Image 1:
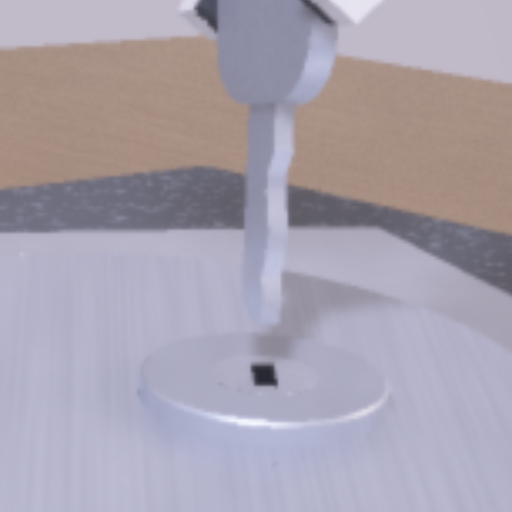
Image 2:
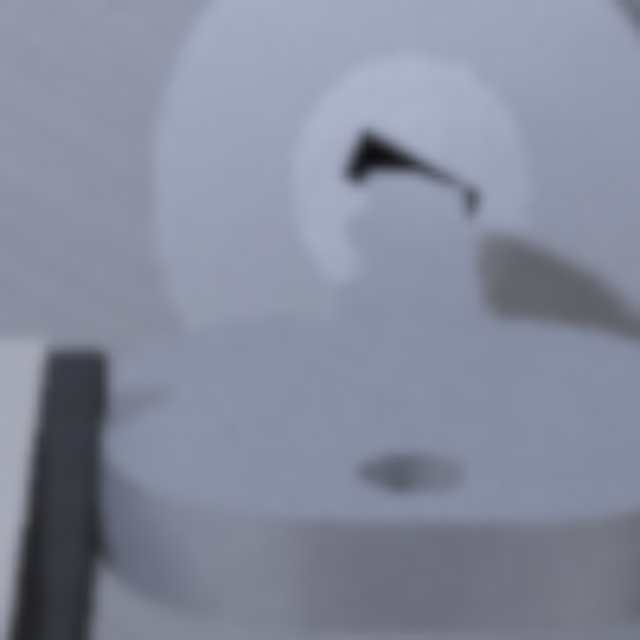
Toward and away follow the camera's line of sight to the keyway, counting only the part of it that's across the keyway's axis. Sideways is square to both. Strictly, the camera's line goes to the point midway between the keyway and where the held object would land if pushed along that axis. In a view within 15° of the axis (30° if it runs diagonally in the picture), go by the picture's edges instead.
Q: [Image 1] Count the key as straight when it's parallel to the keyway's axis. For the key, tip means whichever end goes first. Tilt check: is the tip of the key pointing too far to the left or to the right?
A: right

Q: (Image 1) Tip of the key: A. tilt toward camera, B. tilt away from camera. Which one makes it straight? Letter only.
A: B
